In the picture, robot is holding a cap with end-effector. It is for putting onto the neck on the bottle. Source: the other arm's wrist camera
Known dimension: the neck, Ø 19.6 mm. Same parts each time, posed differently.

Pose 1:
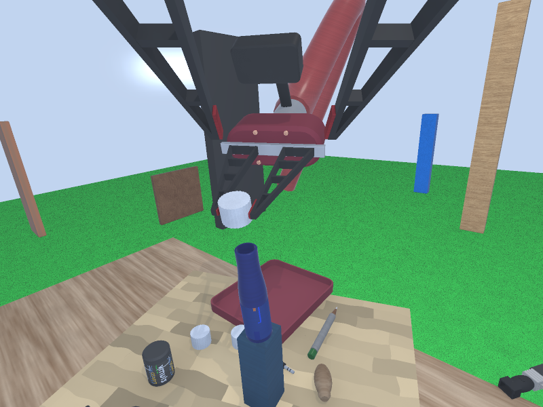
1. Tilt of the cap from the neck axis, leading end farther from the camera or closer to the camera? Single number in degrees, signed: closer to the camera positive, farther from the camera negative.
-11

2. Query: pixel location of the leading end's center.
(237, 218)

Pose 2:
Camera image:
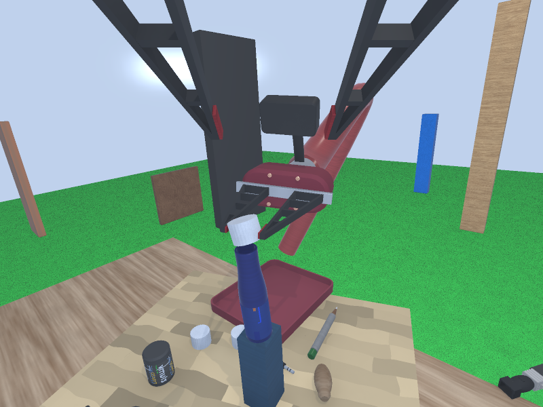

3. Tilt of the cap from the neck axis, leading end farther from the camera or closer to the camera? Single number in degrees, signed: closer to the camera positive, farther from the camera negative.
14

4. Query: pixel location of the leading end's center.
(248, 240)

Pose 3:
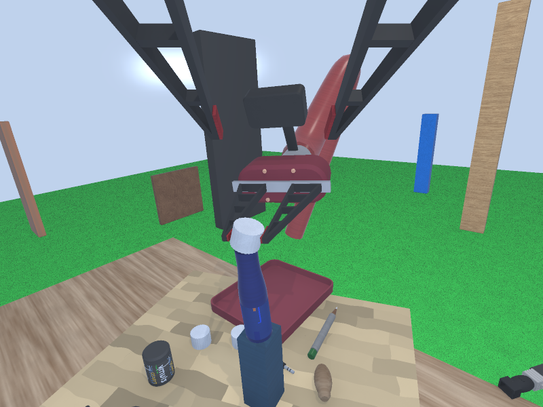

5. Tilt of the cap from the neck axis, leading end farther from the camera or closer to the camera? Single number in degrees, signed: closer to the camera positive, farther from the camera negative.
-8

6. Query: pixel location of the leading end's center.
(244, 244)

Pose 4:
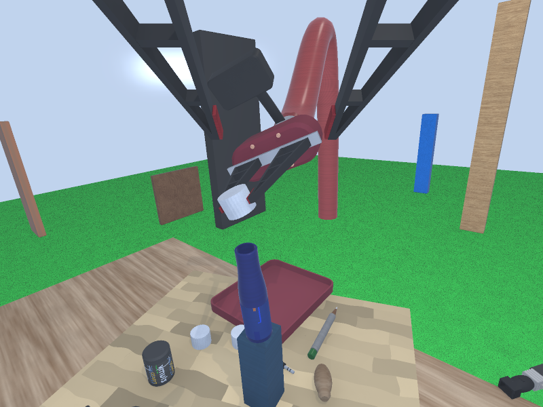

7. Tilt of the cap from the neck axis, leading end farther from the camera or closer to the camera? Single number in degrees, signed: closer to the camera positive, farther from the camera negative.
5

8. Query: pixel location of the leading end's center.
(242, 211)

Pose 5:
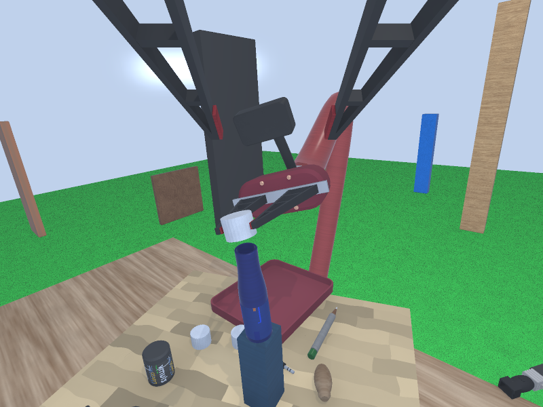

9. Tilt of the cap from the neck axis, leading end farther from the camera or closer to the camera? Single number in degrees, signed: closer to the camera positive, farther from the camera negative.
15

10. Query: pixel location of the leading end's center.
(241, 236)

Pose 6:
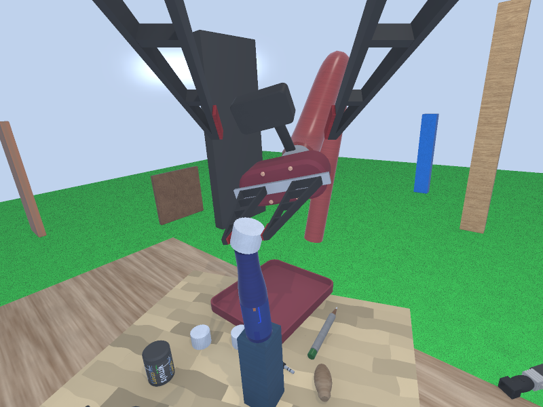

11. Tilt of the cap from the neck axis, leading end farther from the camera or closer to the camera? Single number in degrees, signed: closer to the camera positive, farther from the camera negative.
-9

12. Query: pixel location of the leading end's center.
(245, 244)

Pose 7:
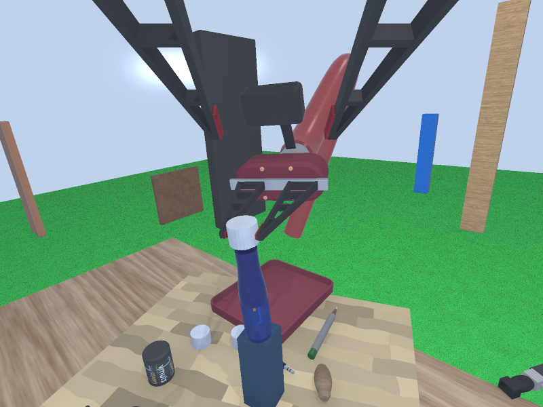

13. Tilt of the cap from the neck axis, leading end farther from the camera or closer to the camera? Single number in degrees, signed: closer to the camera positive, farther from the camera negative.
0

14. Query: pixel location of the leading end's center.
(244, 241)

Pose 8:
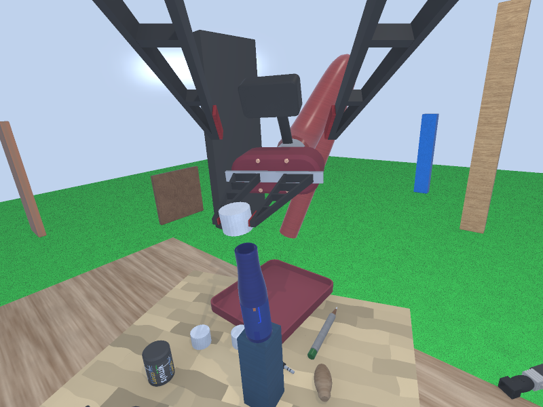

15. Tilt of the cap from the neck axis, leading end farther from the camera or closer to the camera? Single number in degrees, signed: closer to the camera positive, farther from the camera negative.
1

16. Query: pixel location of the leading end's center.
(238, 228)
